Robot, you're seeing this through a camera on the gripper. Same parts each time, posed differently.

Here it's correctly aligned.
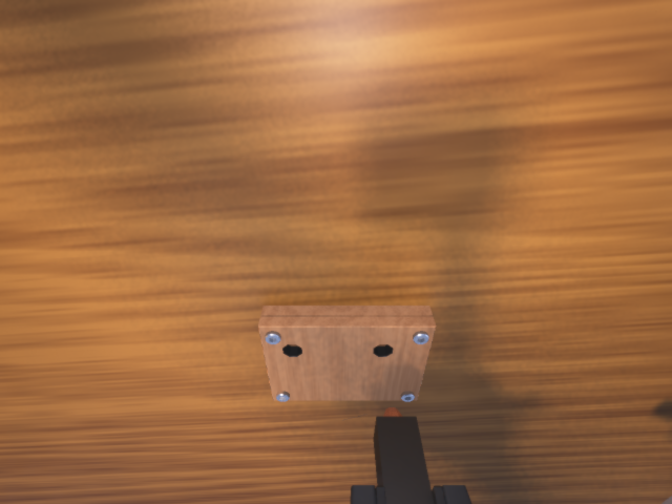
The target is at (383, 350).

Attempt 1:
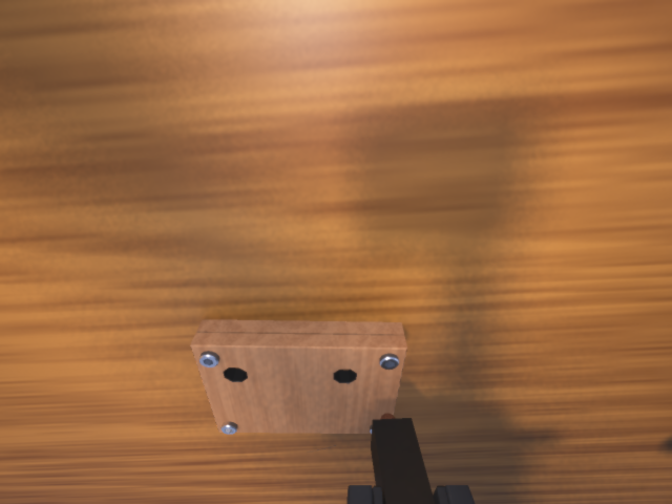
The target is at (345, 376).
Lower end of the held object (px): (387, 416)
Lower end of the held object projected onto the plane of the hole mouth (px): (385, 402)
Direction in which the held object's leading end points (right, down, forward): [-0.05, -0.45, 0.89]

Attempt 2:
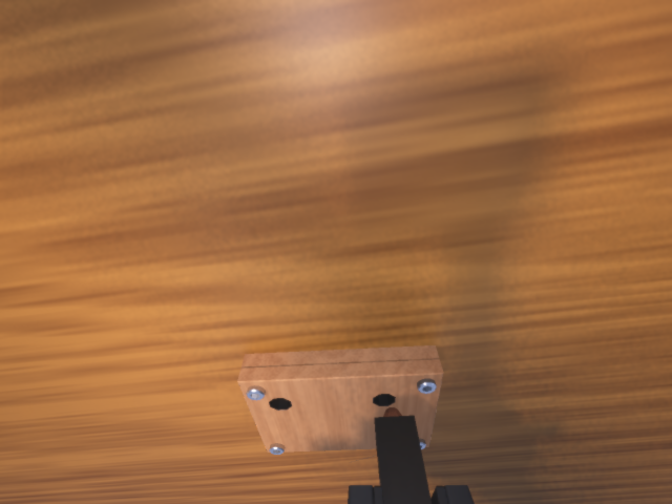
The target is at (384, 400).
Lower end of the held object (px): (391, 410)
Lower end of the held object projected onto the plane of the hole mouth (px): (390, 401)
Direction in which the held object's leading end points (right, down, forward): [0.00, -0.56, 0.83]

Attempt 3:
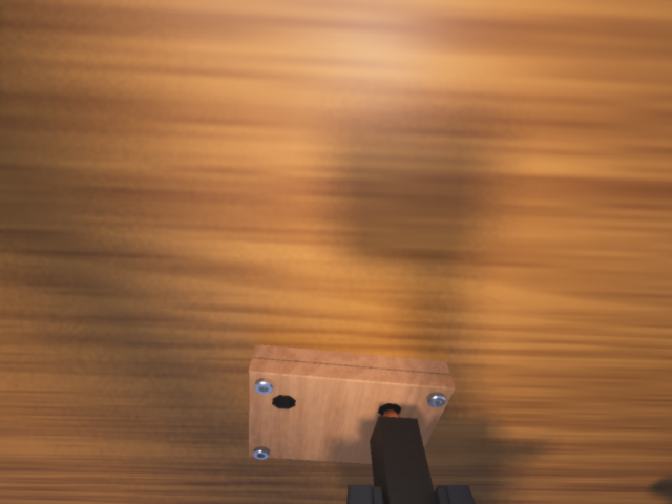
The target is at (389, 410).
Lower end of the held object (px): (389, 413)
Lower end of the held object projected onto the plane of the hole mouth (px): (389, 410)
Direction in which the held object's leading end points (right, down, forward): [-0.01, -0.52, 0.86]

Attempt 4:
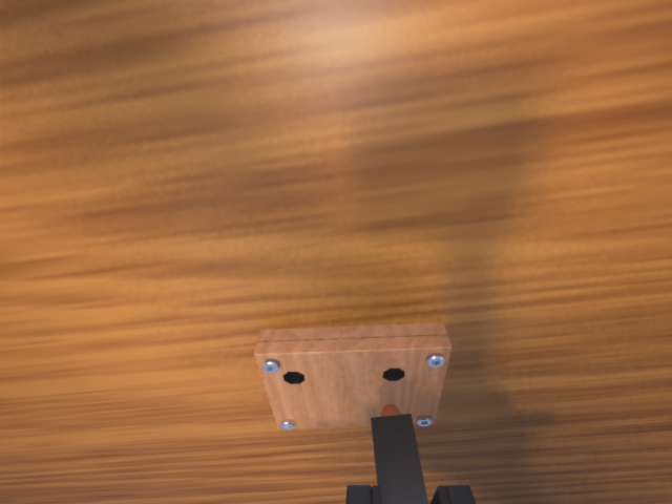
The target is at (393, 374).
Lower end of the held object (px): (389, 406)
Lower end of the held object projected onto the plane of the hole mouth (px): (385, 376)
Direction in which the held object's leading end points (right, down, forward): [-0.02, -0.64, 0.77]

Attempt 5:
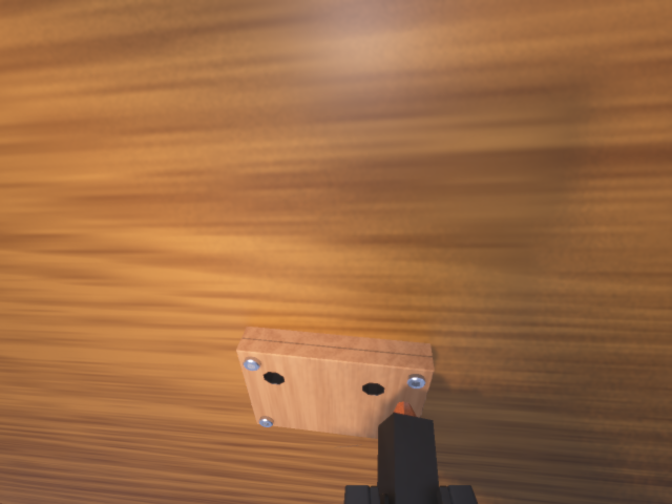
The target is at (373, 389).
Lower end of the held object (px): (403, 404)
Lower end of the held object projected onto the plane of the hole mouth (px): (402, 386)
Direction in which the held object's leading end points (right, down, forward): [0.11, -0.70, 0.71]

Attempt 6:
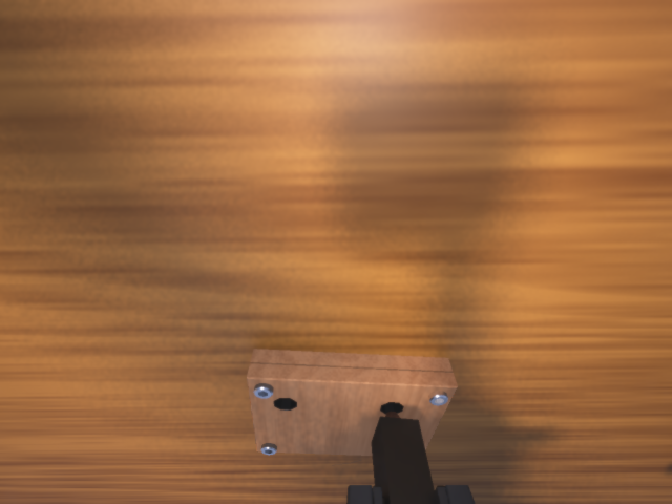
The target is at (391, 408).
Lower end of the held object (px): (391, 414)
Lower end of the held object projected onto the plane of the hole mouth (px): (391, 411)
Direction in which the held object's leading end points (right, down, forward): [0.01, -0.48, 0.88]

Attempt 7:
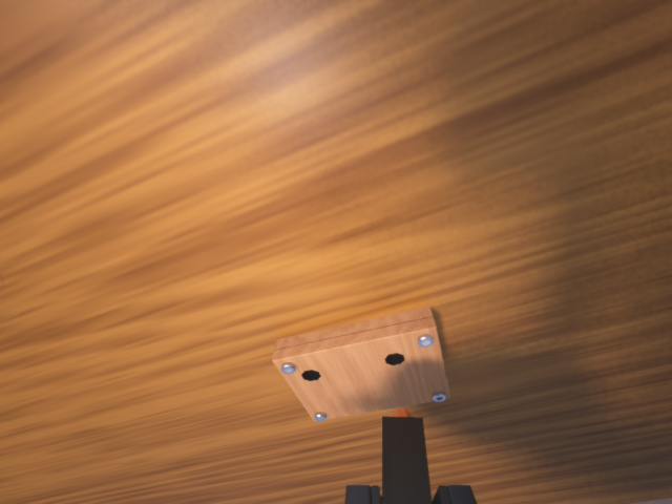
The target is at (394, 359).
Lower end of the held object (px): (402, 412)
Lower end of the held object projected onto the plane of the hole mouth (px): (392, 352)
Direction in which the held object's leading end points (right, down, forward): [0.12, -0.53, 0.84]
